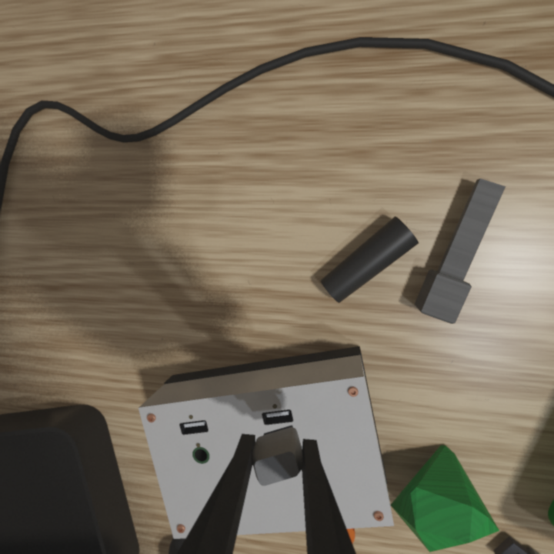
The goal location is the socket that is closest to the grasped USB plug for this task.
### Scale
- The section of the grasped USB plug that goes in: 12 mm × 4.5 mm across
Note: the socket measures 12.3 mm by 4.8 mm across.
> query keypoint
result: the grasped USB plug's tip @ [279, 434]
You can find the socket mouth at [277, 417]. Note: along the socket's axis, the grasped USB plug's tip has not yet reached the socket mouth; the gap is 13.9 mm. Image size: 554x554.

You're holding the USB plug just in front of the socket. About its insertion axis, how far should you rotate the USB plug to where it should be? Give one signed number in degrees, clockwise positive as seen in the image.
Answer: +5°
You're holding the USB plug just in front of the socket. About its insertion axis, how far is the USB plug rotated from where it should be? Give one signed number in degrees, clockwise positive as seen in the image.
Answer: -5°
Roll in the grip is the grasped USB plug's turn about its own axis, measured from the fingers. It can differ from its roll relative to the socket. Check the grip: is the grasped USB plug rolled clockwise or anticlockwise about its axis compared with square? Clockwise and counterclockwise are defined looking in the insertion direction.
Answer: Anticlockwise
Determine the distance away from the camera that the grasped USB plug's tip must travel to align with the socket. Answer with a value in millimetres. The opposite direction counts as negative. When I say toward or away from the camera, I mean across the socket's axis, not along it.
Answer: 1.5
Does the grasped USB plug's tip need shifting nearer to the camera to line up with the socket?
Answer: No
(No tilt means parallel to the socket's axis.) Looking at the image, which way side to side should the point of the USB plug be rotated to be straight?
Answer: Right
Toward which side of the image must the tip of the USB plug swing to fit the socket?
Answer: Right
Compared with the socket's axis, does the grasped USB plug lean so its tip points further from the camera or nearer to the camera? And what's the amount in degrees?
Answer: 18° further
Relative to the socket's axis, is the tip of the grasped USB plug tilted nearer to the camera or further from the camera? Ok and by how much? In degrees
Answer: 18° further
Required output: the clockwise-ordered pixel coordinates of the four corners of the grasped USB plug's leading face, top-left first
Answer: [263, 433], [292, 424], [295, 436], [266, 444]
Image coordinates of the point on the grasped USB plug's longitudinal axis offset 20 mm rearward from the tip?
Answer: [278, 451]
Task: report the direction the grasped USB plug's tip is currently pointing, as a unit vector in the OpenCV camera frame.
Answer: [0.03, 0.14, 0.99]
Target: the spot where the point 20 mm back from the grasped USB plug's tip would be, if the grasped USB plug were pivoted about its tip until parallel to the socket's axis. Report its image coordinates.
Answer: [270, 467]
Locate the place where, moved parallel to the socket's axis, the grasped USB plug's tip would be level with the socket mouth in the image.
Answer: [284, 416]
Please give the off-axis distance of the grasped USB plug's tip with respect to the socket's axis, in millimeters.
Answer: 3.2
